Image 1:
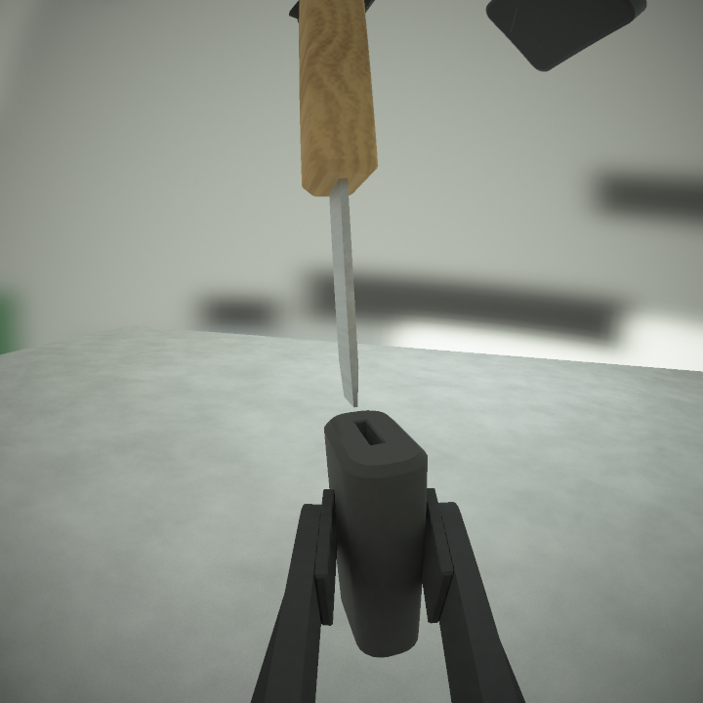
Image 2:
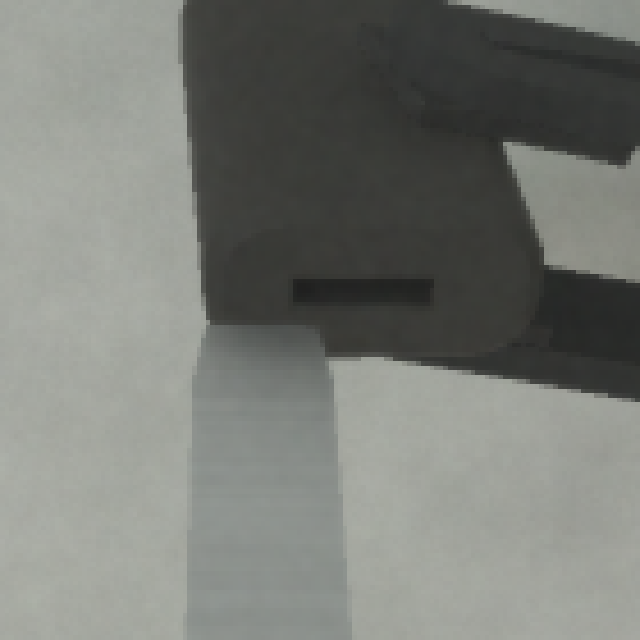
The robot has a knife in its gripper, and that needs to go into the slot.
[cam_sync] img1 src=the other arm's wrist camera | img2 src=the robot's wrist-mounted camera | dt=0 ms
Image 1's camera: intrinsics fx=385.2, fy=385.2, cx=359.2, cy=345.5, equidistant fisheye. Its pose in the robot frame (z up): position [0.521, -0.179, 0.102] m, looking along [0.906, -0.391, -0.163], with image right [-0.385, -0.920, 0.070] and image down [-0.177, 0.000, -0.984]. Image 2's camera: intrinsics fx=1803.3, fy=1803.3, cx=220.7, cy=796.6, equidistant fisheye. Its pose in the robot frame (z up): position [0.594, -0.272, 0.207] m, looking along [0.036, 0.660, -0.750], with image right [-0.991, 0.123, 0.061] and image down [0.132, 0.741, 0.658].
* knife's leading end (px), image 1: (350, 401)
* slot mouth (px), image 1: (368, 431)
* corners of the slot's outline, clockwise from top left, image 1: (354, 421), (366, 420), (384, 442), (370, 444)
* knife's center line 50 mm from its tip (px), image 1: (336, 159)
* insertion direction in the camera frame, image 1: [0.05, 0.98, 0.19]
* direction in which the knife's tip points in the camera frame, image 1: [0.06, 0.99, 0.13]
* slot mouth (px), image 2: (363, 293)
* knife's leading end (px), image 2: (261, 329)
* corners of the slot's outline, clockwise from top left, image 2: (293, 280), (434, 280), (432, 306), (292, 306)
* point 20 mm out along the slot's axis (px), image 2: (395, 440)
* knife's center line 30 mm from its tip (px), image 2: (267, 575)
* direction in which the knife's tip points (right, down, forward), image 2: [0.00, -0.74, 0.67]
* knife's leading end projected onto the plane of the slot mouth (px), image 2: (258, 306)
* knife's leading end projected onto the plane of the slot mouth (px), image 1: (351, 417)

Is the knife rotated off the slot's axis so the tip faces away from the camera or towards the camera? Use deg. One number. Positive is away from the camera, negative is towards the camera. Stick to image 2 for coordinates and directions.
1

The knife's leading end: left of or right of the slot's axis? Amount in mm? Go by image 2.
left, 8.5 mm

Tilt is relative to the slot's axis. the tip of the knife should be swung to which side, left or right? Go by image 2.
left

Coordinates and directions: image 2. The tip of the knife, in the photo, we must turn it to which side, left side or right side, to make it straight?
left

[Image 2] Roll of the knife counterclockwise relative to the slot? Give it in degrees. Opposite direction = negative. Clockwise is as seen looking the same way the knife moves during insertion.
0
